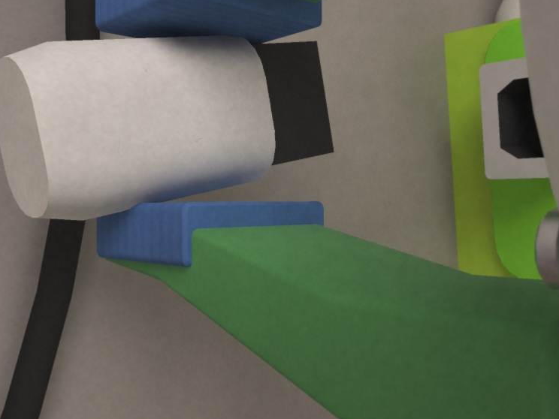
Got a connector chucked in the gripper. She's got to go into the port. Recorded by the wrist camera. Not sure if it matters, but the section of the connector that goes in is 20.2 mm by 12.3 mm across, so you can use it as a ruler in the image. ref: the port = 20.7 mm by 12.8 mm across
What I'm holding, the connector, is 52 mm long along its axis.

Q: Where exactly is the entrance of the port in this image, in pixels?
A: x=520, y=118
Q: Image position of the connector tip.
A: x=304, y=101
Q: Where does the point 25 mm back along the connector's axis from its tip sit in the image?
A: x=190, y=116
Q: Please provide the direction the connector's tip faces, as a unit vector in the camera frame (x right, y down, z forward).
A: [0.70, -0.20, 0.69]
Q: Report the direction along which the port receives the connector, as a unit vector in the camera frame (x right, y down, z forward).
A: [0.71, -0.09, 0.70]
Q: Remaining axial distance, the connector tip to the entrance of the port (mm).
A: 71.1 mm
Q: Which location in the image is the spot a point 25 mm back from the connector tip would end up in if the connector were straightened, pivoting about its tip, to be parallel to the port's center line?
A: x=188, y=100
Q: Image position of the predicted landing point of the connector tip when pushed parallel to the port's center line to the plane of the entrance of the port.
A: x=505, y=102
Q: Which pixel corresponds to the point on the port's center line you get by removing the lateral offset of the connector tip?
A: x=320, y=124
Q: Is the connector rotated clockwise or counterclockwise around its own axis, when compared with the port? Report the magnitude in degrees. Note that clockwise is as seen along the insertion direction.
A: 1° counterclockwise
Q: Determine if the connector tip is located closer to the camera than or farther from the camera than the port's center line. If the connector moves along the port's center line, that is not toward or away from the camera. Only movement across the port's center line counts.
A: Farther
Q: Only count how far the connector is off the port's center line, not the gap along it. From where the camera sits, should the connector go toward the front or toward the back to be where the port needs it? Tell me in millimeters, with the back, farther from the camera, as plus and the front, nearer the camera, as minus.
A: -4.4 mm
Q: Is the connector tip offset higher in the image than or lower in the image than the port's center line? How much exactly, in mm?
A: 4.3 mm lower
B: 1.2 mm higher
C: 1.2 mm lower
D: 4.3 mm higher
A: D
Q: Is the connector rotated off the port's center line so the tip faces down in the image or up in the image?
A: Up
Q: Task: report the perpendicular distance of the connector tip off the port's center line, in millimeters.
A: 6.1
